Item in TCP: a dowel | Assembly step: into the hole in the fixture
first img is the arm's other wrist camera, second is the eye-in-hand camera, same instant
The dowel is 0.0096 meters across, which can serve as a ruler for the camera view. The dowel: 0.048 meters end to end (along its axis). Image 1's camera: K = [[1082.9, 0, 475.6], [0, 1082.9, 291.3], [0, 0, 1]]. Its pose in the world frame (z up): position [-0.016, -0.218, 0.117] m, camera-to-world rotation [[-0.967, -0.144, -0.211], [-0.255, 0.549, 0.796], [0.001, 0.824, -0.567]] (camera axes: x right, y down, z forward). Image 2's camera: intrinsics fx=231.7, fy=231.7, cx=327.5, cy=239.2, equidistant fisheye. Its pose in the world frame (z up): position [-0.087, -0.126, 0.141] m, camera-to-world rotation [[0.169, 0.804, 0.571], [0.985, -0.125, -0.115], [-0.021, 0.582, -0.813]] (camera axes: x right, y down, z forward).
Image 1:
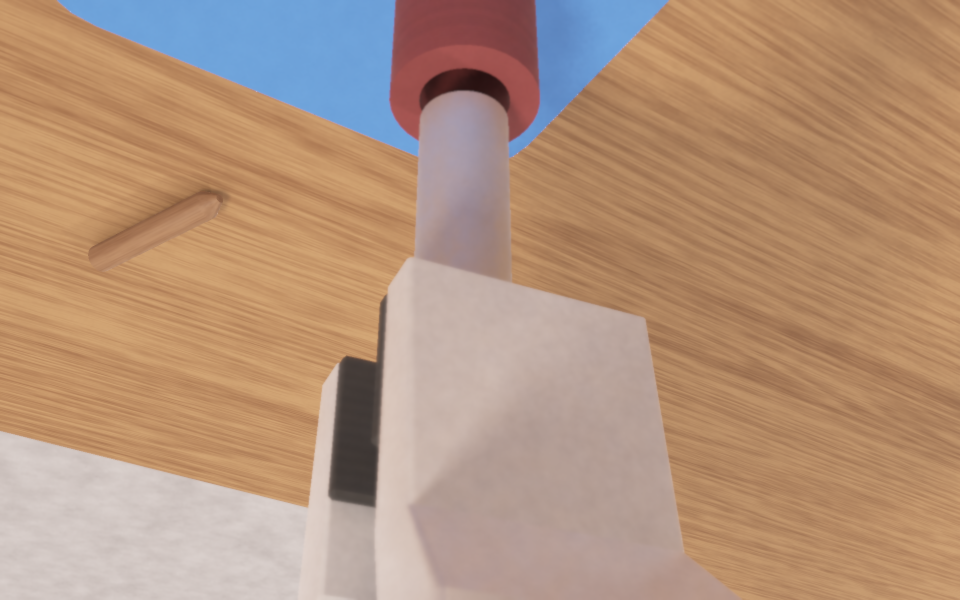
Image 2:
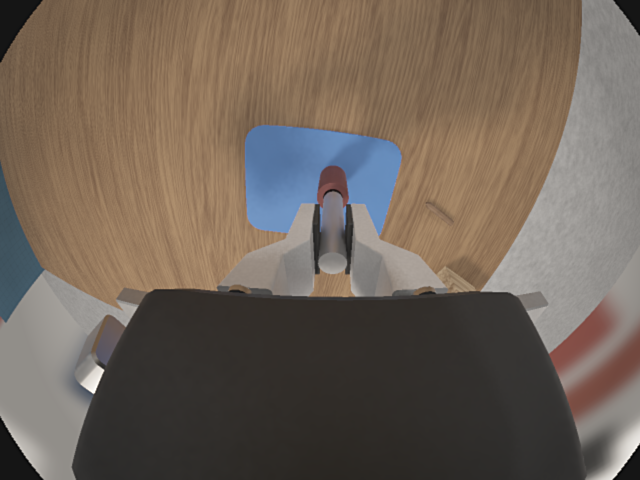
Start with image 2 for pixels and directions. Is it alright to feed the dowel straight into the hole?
Yes. It's lined up and straight, so guide it straight in.
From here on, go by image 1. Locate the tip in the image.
(464, 122)
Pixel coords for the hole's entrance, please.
(464, 101)
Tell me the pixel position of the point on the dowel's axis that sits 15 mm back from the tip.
(463, 232)
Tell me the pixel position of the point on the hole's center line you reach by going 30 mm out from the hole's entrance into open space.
(463, 332)
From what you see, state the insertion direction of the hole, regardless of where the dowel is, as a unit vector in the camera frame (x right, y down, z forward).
[0.00, -0.82, 0.57]
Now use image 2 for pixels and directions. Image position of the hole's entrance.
(332, 197)
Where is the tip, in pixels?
(333, 200)
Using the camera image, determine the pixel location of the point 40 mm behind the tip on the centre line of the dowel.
(332, 249)
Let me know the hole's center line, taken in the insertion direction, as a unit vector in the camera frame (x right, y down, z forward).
[0.02, -0.58, 0.81]
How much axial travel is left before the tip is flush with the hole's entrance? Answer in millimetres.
3.0 mm
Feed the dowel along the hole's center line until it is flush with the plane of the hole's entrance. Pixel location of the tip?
(333, 197)
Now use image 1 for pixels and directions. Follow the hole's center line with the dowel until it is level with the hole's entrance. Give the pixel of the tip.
(464, 102)
